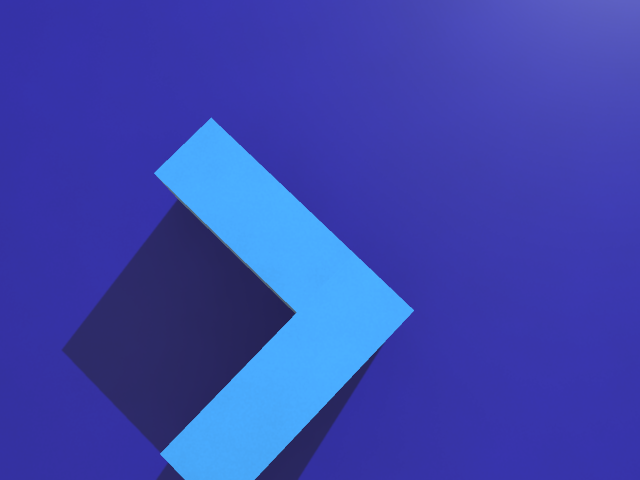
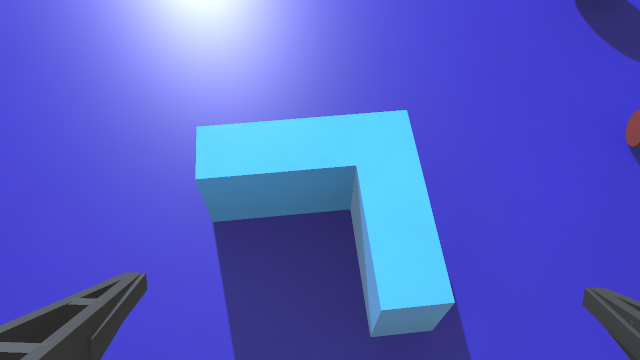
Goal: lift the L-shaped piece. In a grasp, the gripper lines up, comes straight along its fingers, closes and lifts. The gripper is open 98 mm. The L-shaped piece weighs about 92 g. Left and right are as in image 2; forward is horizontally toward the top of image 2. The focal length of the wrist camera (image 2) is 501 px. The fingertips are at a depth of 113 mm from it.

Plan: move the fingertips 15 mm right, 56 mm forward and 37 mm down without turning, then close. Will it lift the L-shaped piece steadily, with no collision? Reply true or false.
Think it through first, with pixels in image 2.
Open fingertips: (249, 160) and (533, 169)
Their height above the table: 38 mm
Way in: clear.
Between the pads: nothing. They close 4 mm to the side of it.
Answer: false
